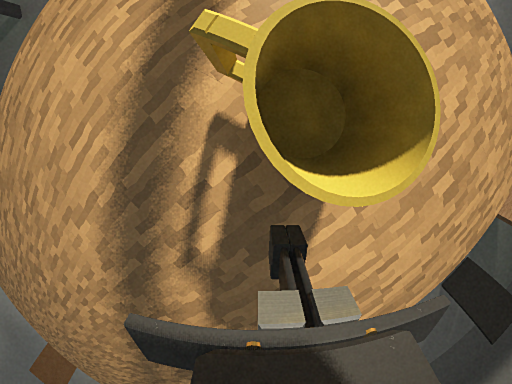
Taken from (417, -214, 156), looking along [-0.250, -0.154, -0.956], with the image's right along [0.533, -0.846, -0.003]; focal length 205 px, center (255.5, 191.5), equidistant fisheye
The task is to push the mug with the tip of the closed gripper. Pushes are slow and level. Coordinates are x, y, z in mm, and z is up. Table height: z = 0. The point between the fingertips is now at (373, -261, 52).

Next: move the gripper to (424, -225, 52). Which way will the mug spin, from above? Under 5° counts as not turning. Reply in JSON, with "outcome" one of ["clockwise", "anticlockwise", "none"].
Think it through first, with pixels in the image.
The push goes from (283, 241) to (280, 131).
In the image, it goes mostly up.
The center of mass is at (308, 101). Projected to the push's height, it's at (313, 99).
The push's line passes left of the center of mass.
Pushing up, left of the center of mass, turns it clockwise.
Answer: {"outcome": "clockwise"}

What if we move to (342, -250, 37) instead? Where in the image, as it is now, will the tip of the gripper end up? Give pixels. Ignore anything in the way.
(242, 254)

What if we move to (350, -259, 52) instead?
(260, 265)
